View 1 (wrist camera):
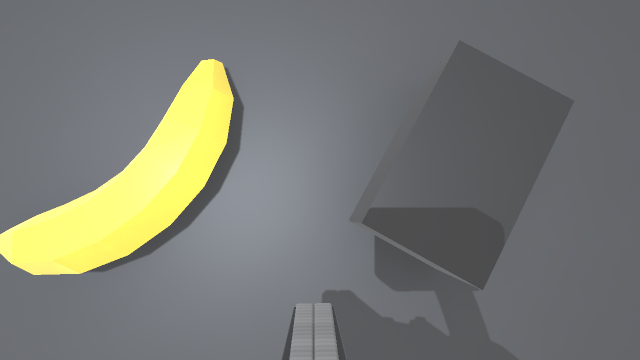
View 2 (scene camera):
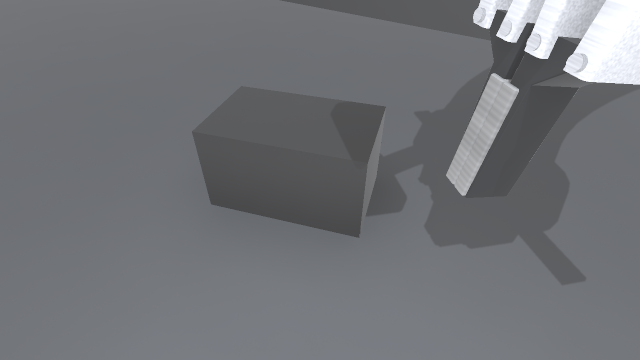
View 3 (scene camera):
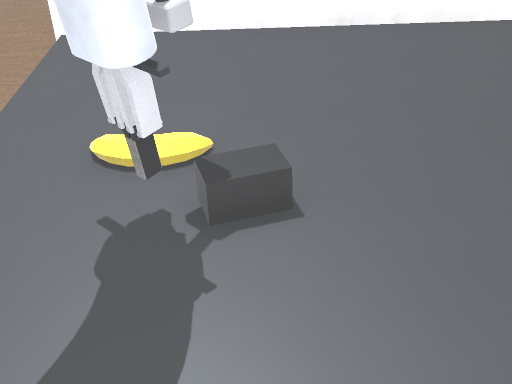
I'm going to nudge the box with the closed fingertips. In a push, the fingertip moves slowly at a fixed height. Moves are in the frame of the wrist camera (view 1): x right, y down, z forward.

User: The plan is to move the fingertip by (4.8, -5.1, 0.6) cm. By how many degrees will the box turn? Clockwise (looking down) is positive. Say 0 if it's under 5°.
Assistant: 0

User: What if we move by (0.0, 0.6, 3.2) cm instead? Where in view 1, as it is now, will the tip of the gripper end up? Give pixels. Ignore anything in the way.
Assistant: (315, 311)

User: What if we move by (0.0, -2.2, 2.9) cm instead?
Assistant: (315, 254)

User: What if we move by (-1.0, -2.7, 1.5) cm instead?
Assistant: (291, 250)
